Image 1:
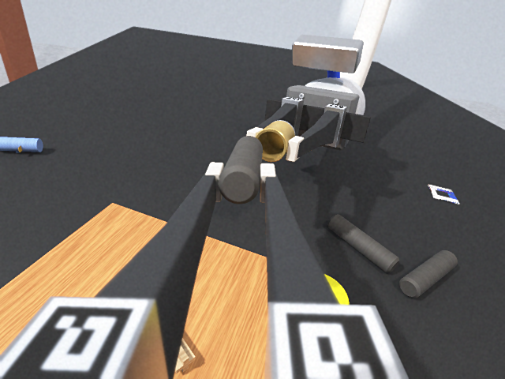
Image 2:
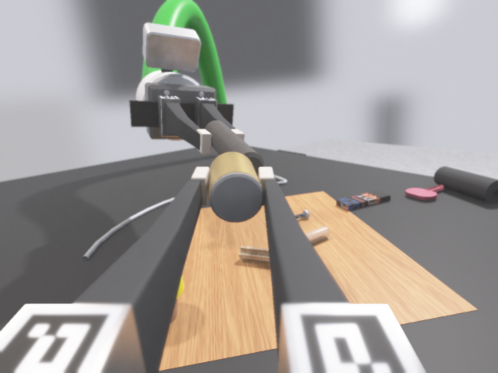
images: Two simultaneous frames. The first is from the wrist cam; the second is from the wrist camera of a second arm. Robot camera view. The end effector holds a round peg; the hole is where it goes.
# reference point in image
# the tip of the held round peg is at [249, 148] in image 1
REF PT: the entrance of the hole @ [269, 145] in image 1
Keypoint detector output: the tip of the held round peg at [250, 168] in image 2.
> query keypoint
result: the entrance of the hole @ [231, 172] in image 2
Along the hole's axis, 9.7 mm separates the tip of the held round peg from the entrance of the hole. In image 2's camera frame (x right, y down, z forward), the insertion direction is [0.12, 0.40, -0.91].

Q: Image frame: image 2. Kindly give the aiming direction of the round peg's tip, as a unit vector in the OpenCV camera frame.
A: [0.37, 0.44, -0.82]
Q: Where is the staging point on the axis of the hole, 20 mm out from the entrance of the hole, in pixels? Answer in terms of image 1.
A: [261, 154]
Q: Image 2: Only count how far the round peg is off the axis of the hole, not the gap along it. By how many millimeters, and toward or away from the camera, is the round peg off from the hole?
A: 4.3 mm away from the camera.
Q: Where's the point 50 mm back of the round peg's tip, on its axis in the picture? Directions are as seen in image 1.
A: [242, 172]
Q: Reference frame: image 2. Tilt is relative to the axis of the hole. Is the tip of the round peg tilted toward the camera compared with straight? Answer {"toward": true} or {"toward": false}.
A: {"toward": false}
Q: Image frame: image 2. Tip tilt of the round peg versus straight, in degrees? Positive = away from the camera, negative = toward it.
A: +8.3°
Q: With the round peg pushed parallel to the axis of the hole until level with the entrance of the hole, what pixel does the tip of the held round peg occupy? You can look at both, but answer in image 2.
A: [253, 174]
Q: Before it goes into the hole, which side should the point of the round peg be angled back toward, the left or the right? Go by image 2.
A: It should be angled back toward the left.
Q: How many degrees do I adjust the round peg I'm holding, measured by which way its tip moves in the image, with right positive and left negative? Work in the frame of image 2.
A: -12.9°
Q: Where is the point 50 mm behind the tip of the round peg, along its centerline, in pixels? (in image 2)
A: [222, 139]
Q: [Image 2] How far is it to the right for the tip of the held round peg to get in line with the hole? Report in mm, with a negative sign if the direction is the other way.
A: -10.0
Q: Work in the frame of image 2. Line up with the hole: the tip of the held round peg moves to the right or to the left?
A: left
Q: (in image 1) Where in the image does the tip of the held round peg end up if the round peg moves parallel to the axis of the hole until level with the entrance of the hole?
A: [253, 145]
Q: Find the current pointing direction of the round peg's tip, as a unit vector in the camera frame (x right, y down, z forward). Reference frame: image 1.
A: [0.06, -0.35, 0.93]
